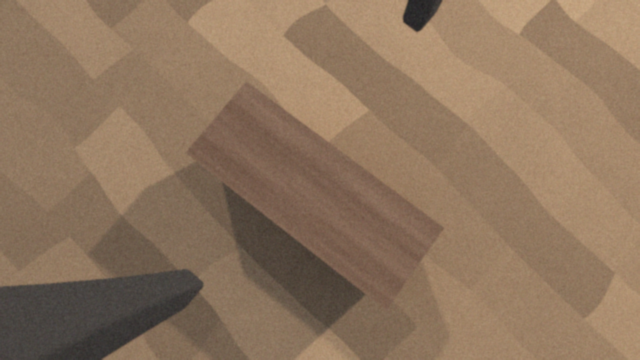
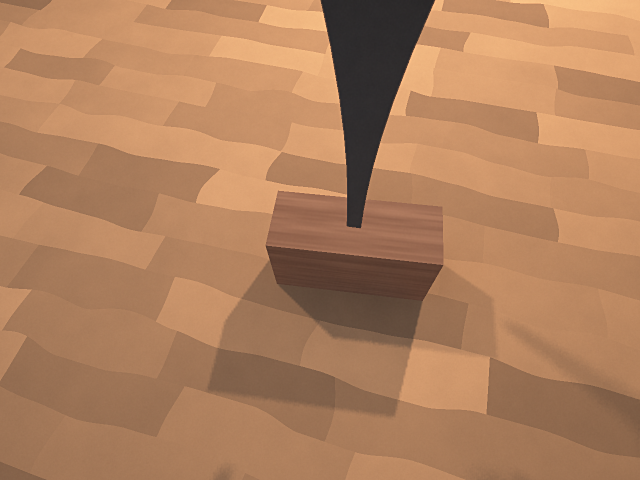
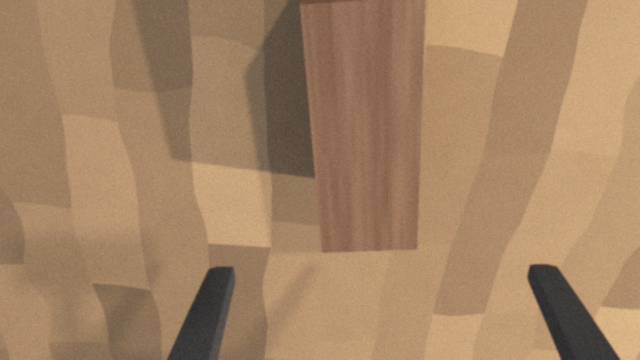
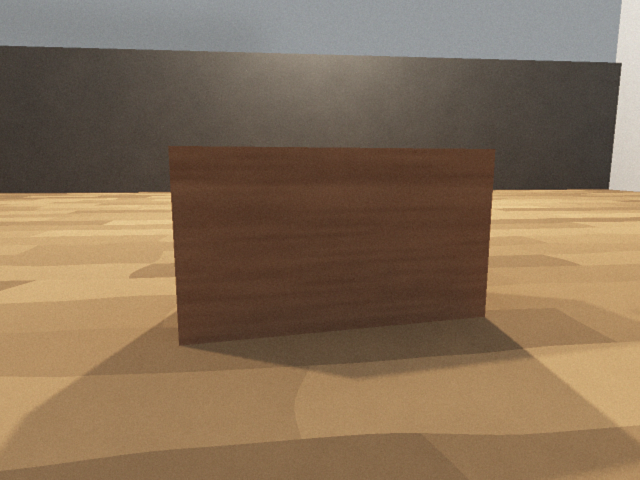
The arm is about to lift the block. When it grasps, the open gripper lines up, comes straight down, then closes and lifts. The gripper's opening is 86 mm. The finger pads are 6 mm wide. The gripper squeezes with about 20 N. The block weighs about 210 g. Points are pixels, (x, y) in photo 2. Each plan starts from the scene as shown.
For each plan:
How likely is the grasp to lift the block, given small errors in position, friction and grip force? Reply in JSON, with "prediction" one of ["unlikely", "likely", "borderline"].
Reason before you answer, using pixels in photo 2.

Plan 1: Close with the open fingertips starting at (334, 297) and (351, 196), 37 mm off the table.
Way in: clear.
The fingers overlap it by 28 mm from their tips.
Width at the pads: 44 mm
Once gripped, the pads press on it head-on.
Weight: about 210 g
Center of mass: (353, 248), 8 mm horizontally from the middle of where it's gripped
The pads can hold that.
Answer: {"prediction": "likely"}

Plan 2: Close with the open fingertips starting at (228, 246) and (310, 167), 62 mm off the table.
Way in: clear.
The fingers overlap it by 3 mm from their tips.
They only catch its edge, so the first finger pushes it aside.
Answer: {"prediction": "unlikely"}
